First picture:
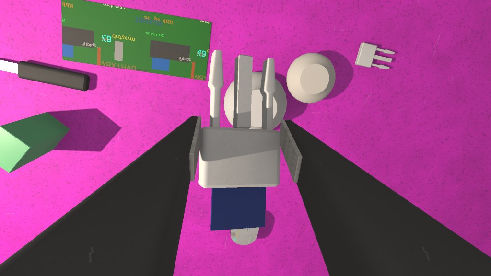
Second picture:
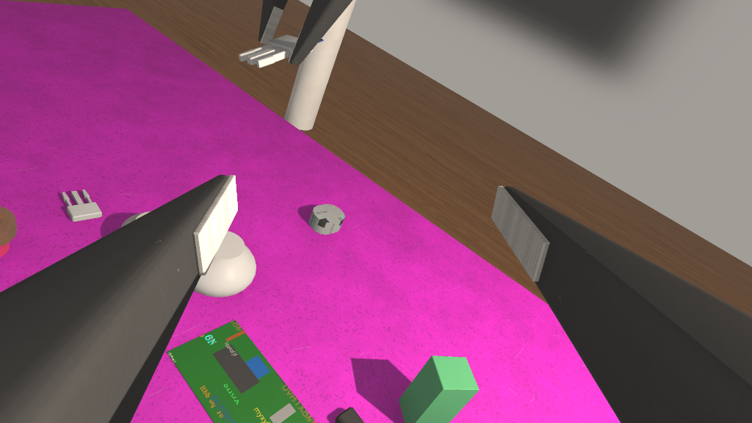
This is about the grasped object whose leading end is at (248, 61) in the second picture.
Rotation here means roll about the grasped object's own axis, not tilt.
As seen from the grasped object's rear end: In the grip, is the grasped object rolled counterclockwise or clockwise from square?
clockwise
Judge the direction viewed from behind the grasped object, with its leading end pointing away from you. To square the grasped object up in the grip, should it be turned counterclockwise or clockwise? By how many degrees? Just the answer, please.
counterclockwise, 15 degrees
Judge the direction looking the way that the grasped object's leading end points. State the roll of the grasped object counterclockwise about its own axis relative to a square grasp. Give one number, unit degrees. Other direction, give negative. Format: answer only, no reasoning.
-15
